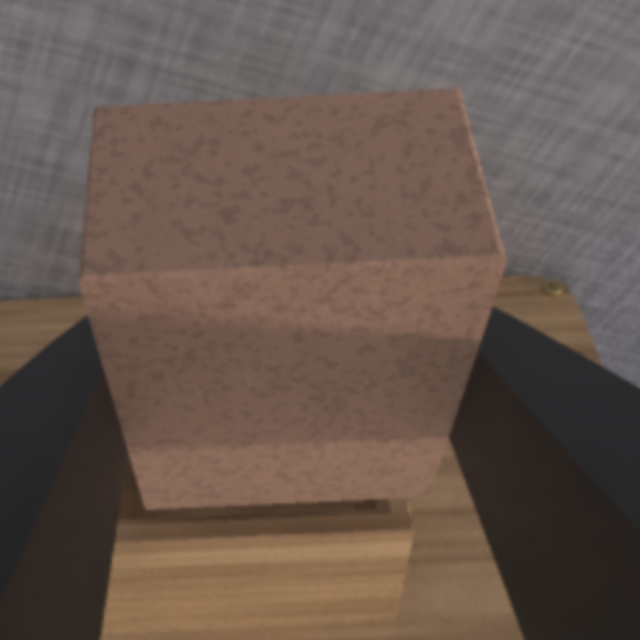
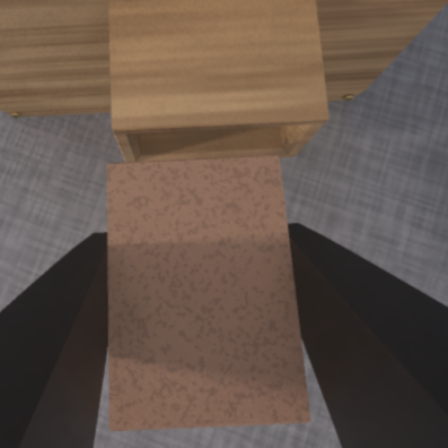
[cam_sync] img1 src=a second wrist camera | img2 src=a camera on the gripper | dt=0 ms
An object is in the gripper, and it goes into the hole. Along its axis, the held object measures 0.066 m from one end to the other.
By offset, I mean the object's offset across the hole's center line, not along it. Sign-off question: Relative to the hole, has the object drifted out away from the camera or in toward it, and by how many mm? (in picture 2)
In toward the camera, 5.2 mm
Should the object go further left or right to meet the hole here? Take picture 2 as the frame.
right
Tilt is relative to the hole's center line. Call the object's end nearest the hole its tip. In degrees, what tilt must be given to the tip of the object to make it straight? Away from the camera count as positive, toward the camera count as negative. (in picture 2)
-6.5°
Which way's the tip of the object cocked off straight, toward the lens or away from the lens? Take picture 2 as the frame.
Away
